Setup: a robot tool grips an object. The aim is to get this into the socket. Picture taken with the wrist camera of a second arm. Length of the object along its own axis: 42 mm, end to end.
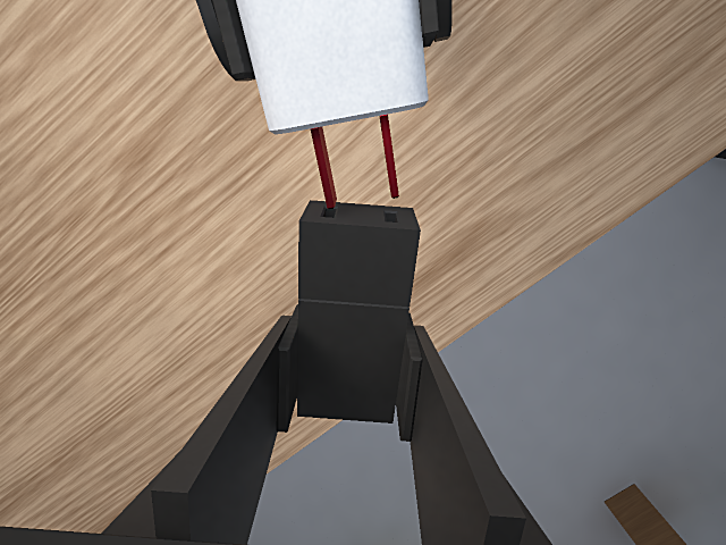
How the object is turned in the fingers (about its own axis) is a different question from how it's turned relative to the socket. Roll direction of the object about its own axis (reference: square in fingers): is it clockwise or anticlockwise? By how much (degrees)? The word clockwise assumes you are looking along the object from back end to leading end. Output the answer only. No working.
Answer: 5° anticlockwise
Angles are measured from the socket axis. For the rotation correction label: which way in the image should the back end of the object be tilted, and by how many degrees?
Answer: Right, 14°
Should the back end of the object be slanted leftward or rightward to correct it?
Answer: It should be slanted rightward.
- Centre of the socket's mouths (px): x=360, y=213
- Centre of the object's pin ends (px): x=363, y=200
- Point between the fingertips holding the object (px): x=340, y=60
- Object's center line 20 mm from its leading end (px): x=344, y=93
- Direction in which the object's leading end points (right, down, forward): [0.18, 0.90, 0.40]
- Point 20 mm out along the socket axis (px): x=368, y=108
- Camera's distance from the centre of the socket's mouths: 8.2 cm
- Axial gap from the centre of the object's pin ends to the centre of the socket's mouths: 2.9 mm
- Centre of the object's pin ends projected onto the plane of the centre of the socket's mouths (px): x=362, y=213
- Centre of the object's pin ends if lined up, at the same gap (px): x=361, y=200
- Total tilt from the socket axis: 14°
